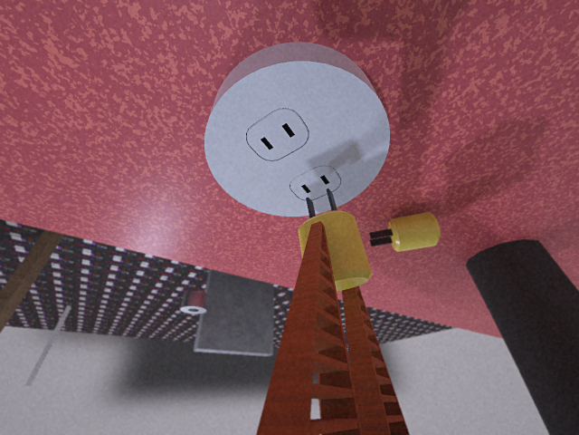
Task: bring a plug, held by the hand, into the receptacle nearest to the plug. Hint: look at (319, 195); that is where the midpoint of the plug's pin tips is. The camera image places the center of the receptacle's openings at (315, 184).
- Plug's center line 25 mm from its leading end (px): (328, 234)
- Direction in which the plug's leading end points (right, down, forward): [-0.13, -0.86, 0.50]
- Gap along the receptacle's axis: 8.8 mm
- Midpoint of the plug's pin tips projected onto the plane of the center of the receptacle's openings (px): (317, 184)
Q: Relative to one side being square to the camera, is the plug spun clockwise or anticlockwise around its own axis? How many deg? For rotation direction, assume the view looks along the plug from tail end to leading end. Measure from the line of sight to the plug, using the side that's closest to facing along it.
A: Anticlockwise, 17°
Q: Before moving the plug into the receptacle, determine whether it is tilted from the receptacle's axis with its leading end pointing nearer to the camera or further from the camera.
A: Nearer
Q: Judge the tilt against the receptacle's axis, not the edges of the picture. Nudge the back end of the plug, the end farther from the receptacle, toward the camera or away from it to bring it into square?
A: Toward the camera
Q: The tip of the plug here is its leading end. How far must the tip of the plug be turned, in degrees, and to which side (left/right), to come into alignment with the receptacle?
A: 4 degrees, right
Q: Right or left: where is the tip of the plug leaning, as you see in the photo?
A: left
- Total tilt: 9°
